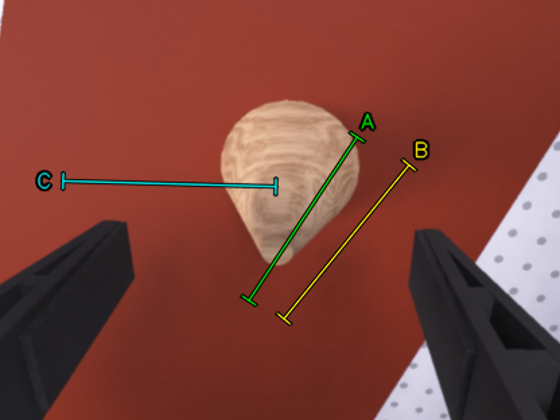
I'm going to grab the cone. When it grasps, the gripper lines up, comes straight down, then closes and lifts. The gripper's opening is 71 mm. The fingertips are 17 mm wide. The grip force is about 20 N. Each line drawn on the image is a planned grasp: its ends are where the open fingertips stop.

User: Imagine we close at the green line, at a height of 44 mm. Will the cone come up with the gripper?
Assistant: Yes
